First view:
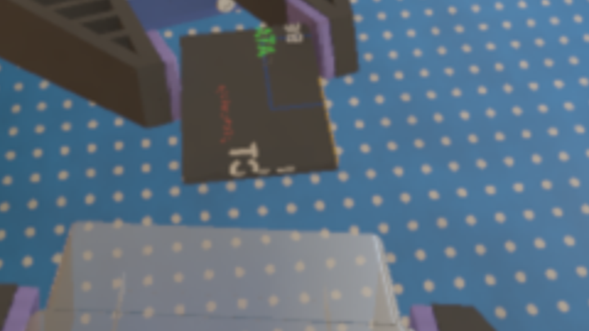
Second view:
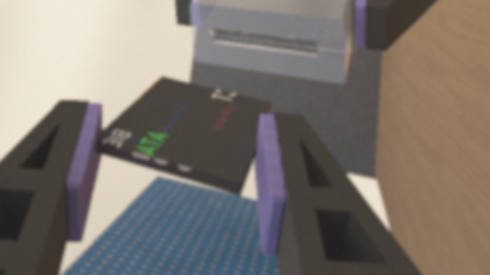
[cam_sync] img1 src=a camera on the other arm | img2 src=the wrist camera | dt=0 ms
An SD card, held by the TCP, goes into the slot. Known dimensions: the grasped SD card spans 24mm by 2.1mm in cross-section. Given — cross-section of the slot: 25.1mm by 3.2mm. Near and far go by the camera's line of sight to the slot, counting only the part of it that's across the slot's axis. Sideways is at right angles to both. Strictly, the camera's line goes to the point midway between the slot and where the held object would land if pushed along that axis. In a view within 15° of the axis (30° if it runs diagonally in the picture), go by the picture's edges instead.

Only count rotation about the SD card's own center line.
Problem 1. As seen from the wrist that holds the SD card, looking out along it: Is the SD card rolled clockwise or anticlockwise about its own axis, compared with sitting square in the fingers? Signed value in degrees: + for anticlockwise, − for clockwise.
-4
